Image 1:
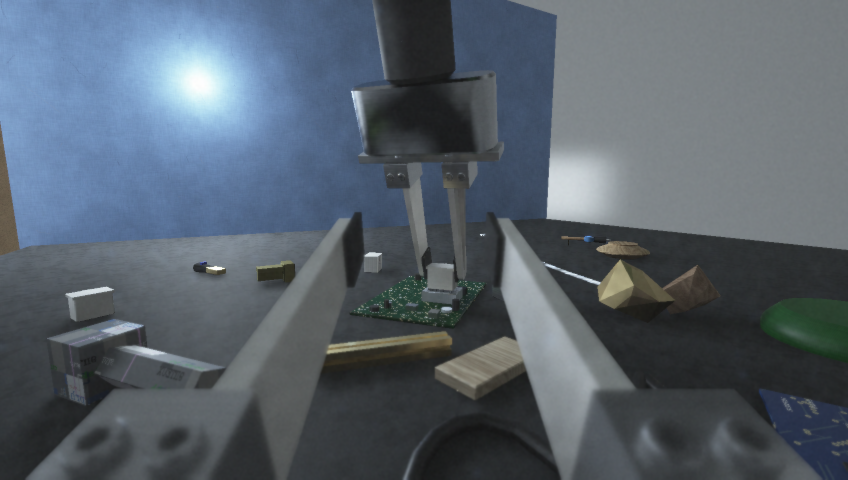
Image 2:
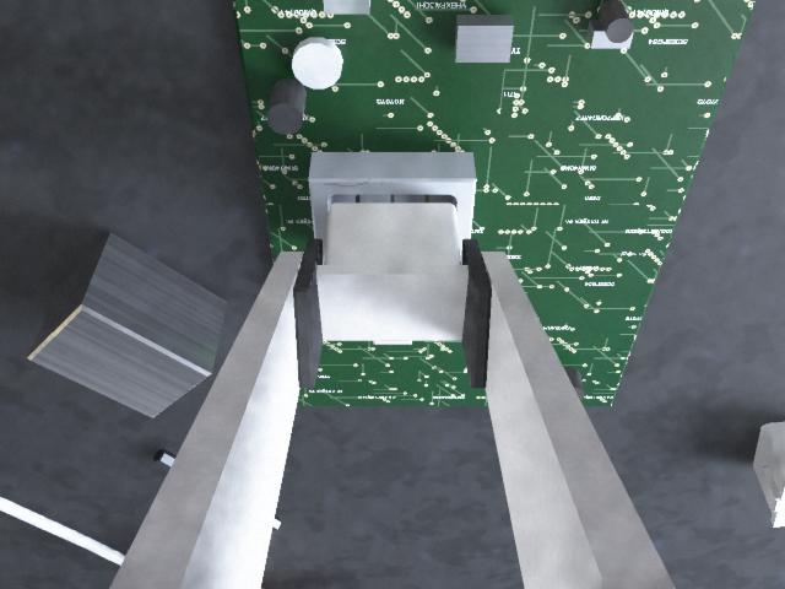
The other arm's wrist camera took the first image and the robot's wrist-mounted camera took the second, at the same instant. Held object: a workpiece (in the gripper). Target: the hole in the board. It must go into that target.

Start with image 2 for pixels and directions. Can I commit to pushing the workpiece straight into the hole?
Yes. It's lined up and straight, so slide it straight in.
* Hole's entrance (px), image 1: (442, 289)
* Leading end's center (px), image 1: (442, 287)
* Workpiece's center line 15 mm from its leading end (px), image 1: (442, 268)
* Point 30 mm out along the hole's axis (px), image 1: (442, 251)
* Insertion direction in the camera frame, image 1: [0.00, 0.99, 0.14]
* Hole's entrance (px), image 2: (392, 229)
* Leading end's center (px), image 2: (392, 235)
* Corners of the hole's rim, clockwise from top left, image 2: (327, 194), (457, 194), (452, 261), (332, 261)
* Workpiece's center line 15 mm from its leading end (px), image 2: (392, 298)
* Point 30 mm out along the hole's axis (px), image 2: (392, 365)
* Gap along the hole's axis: 1.6 mm
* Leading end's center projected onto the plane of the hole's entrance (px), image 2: (392, 229)
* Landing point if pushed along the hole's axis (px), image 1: (442, 289)
